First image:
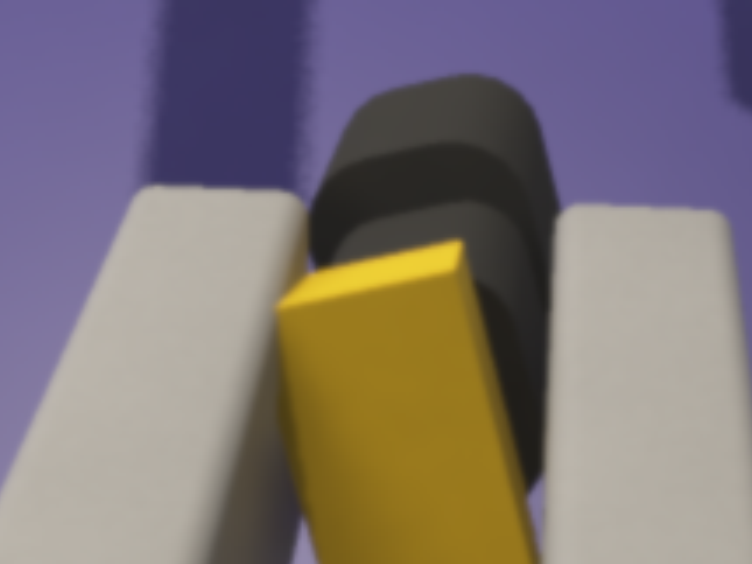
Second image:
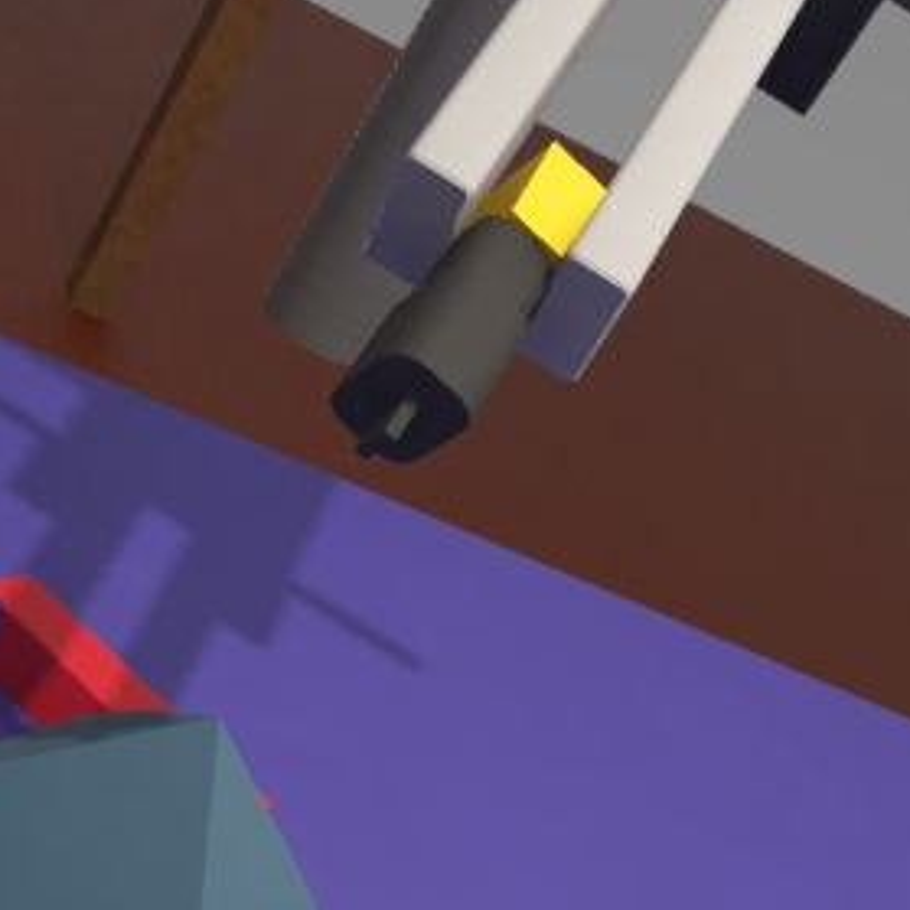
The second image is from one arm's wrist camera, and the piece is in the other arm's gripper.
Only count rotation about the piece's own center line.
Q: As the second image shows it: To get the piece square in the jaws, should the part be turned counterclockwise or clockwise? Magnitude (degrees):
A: Counterclockwise, 15.9°

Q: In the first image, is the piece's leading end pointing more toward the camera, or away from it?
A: Away

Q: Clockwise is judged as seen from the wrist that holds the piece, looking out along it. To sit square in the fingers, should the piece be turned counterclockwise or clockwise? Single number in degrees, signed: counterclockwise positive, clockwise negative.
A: -15.9
